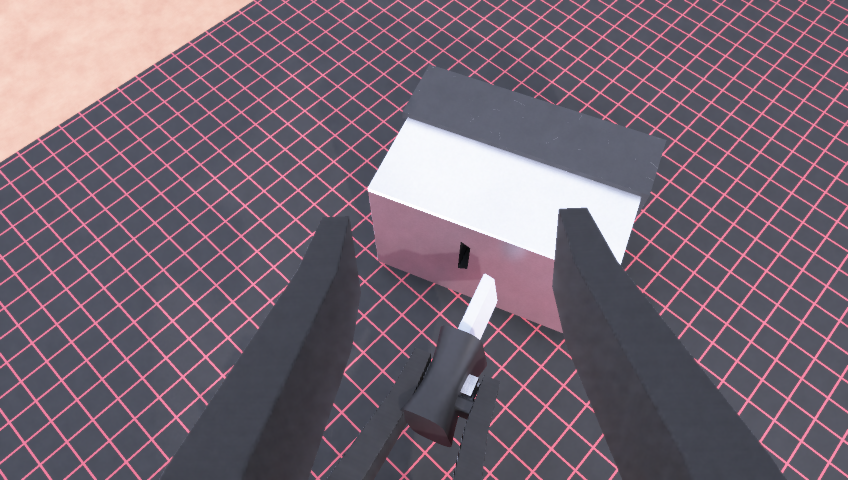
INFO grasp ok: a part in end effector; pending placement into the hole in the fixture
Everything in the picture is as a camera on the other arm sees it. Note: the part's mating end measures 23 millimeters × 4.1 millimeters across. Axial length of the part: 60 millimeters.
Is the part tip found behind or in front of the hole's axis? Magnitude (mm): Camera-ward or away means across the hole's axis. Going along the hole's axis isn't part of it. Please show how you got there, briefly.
Tip at (491, 288), hole at (463, 257)
Gap along the axis ≈ 11.1 mm
Pushed straight in, it lands at (500, 265)
Its miss has a component of 6.8 px toward the viewer
Scale that way ≈ 1.1 px/mm
Offset = 6.8 / 1.1 = 6.2 mm
So: 6.2 mm in front
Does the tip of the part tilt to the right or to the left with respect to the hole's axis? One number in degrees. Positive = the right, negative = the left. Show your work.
Tip at (491, 288)
50 mm back along its center line: (438, 404)
If it were straight, that would be at (442, 406)
The difference has a component of 5.4 px to the left
At about 2.82 px/mm, that's 5.4 / 2.82 = 1.9 mm
Its back end leans asin(1.9 / 50) = 2° that way, so its tip points to the right
So: +2
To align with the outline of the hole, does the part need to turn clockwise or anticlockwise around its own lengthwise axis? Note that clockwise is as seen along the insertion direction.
Clockwise
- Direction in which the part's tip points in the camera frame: [0.43, -0.79, 0.44]
